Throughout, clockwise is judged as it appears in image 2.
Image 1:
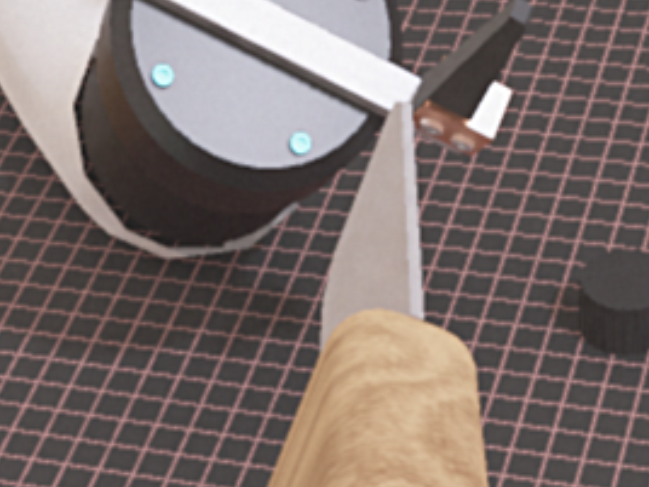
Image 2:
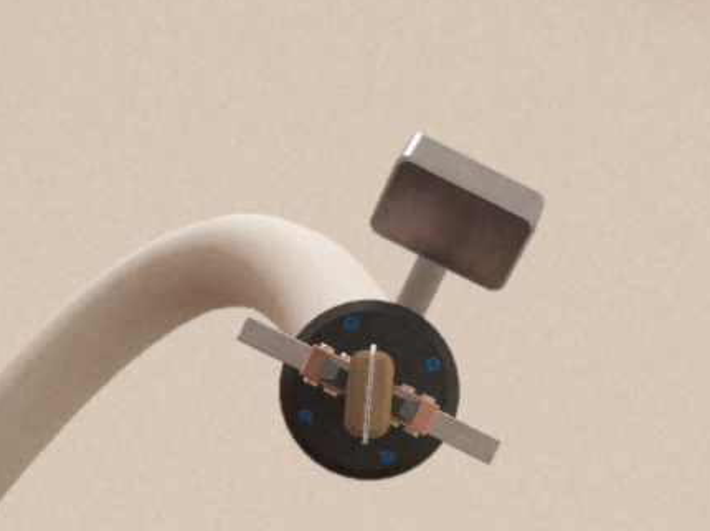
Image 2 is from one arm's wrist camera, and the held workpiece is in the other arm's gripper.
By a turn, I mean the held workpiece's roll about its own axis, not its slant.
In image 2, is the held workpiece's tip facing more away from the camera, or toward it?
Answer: Toward

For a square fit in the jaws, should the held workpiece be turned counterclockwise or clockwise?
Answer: Clockwise

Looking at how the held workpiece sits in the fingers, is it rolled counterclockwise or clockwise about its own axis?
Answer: Counterclockwise
